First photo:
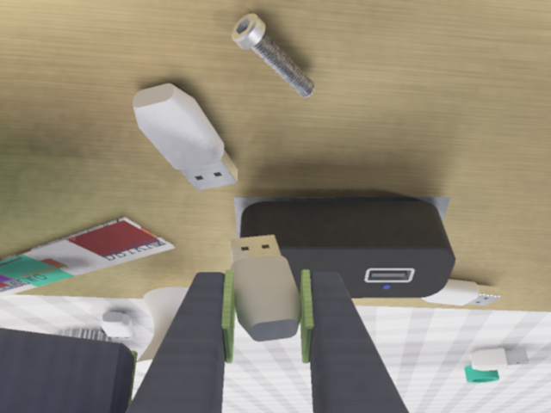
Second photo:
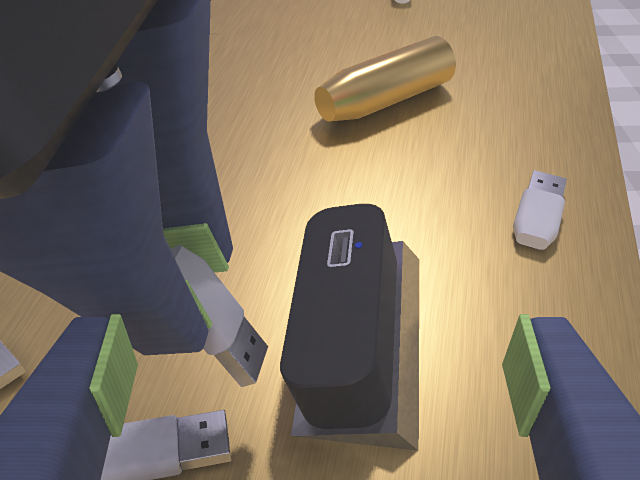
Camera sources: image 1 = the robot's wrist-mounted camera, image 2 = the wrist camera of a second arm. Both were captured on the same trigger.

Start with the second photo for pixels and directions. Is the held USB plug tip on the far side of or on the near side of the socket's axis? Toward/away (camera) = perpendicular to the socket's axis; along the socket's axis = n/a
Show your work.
The second photo: tip at [255, 366], socket at [340, 247]
The first photo: tip at [252, 243], socket at [389, 275]
Let g be the gap along the axis, d the offset away from the second photo's camera, and s the offset to the right in the second photo
s ≈ -32.4 mm
In the second photo it looks -20.2 mm out along the axis: 0.74 g + 0.67 d + 0.08 s = -20.2
In the first photo it looks -33.1 mm across the axis (right is positive): 0.99 d + 0.14 s = -33.1
Solving: g = 2.3 mm, d = -28.9 mm
Answer: near side
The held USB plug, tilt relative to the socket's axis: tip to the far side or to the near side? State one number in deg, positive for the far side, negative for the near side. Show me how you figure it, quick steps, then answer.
Tip at [255, 366]
20 mm back along its center line: [207, 308]
If it were straight, that would be at [225, 314]
The difference has a component of 16.4 px to the far side
At about 3.14 px/mm, that's 16.4 / 3.14 = 5.2 mm
Its back end leans asin(5.2 / 20) = 15° that way, so its tip points to the near side
Answer: -15
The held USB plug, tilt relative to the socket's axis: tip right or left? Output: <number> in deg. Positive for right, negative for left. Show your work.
Tip at [255, 366]
20 mm back along its center line: [207, 308]
If it were straight, that would be at [225, 314]
The difference has a component of 16.7 px left
At about 4.56 px/mm, that's 16.7 / 4.56 = 3.7 mm
Its back end leans asin(3.7 / 20) = 11° that way, so its tip points right
Answer: 11
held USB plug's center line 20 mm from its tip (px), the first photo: [263, 287]
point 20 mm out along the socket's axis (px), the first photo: [402, 334]
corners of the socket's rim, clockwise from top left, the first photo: [369, 270], [411, 270], [408, 280], [367, 280]
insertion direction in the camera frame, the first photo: [0.00, -0.69, 0.72]
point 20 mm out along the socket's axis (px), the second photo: [321, 193]
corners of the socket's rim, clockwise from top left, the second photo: [334, 233], [350, 231], [347, 263], [330, 264]
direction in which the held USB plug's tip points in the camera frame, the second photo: [0.50, 0.74, 0.44]
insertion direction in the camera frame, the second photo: [0.26, 0.70, 0.66]
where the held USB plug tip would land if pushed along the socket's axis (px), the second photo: [258, 372]
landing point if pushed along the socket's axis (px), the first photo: [252, 236]
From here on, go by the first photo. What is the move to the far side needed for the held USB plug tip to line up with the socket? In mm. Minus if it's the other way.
22.5
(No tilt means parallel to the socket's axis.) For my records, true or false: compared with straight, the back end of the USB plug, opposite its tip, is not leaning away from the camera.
True
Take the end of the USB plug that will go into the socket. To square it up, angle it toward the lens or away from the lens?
Toward the lens
